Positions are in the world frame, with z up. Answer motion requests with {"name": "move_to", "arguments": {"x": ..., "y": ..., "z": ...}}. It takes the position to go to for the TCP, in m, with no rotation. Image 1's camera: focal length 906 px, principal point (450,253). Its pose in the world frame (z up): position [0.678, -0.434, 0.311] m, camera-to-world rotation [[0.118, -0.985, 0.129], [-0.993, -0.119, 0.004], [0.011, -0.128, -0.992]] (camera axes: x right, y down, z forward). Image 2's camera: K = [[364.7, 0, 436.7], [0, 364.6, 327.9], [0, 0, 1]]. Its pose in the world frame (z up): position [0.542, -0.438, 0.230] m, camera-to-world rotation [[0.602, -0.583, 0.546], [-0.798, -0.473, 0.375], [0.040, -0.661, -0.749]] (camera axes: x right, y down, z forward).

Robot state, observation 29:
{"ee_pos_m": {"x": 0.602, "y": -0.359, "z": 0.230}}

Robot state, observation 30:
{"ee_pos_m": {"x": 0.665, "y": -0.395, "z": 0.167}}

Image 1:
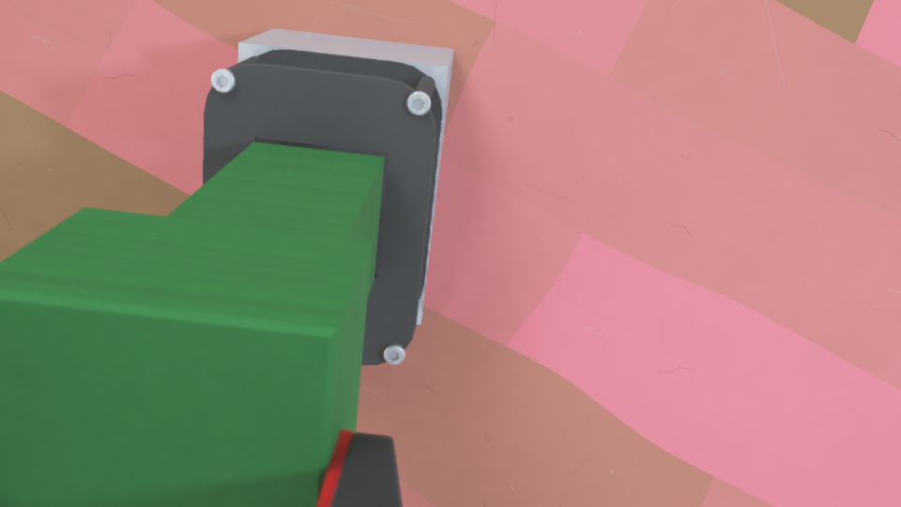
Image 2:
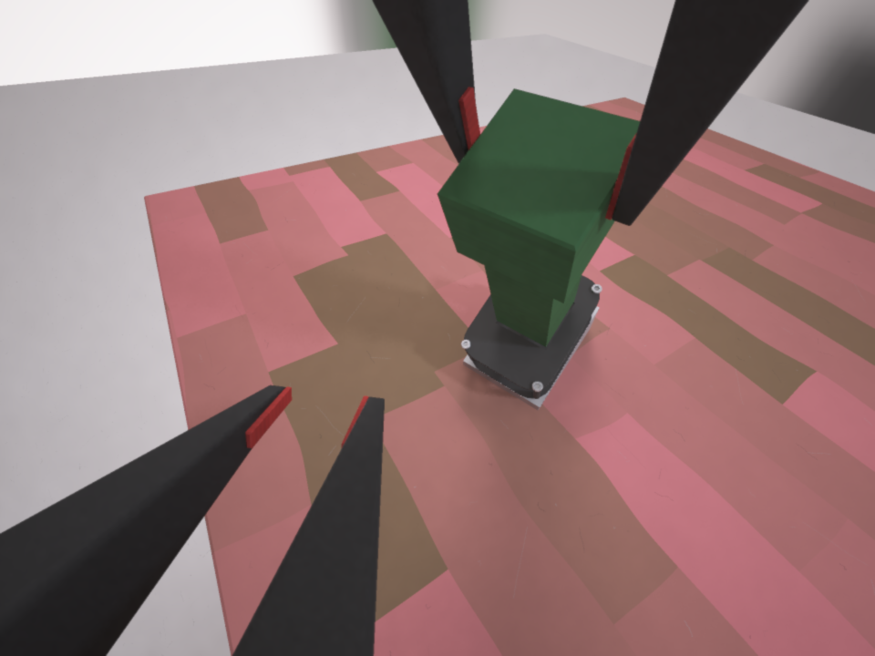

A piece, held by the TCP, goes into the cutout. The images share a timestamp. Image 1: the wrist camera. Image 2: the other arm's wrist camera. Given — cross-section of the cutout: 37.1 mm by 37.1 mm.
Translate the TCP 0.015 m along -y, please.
{"name": "move_to", "arguments": {"x": 0.665, "y": -0.410, "z": 0.167}}
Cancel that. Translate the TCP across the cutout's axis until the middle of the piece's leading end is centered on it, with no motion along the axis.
{"name": "move_to", "arguments": {"x": 0.665, "y": -0.395, "z": 0.167}}
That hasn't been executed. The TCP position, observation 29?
{"x": 0.602, "y": -0.359, "z": 0.230}
